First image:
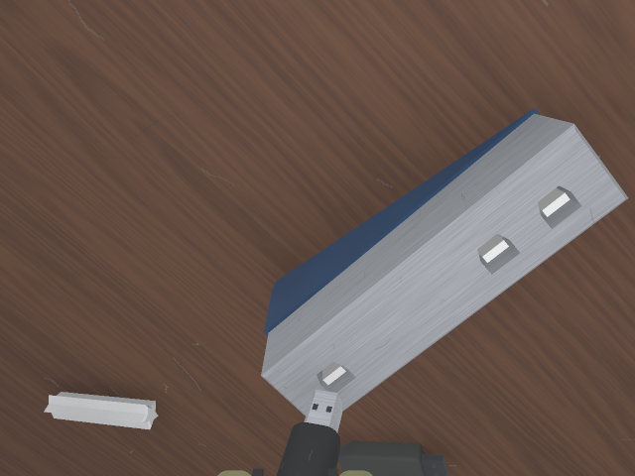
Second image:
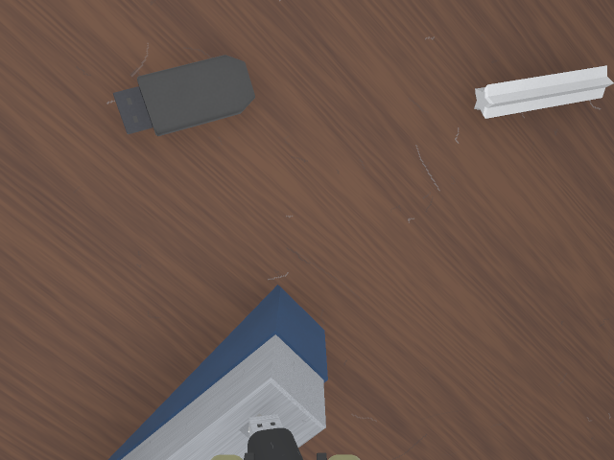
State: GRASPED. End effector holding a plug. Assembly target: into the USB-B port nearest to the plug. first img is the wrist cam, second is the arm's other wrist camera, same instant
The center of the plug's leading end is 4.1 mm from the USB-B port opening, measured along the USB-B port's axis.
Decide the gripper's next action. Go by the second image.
Tilt the plug's back end 12° left and 15° away from the camera, pivoting on its tip. Turn it 42° counterclockwise, as seen from its back end. Shift the plug 1 mm left and 4 mm away from the camera. Then push it straight in.
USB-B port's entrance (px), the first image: x=334, y=377
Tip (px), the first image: x=327, y=400
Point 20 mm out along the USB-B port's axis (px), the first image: x=337, y=427
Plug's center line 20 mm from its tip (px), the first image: x=308, y=468
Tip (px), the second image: x=263, y=427
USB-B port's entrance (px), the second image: x=258, y=429
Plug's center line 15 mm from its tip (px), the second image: x=272, y=455
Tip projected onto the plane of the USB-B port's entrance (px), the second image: x=264, y=417
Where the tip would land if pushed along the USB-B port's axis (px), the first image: x=327, y=390
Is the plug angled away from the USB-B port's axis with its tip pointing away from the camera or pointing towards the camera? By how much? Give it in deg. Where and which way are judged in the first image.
Towards, 13°
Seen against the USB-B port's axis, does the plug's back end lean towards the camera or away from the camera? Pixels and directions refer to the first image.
Away
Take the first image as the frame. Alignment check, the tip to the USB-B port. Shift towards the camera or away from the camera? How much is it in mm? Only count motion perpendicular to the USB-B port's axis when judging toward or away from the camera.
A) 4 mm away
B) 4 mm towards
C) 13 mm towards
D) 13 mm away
B
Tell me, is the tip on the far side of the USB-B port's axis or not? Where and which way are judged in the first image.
Yes
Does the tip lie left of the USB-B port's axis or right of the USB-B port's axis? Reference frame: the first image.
Left
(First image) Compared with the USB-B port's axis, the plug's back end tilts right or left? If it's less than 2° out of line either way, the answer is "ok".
Left
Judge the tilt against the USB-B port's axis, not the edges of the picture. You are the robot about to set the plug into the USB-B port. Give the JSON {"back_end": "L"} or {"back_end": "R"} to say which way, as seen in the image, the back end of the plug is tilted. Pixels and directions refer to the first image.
{"back_end": "L"}
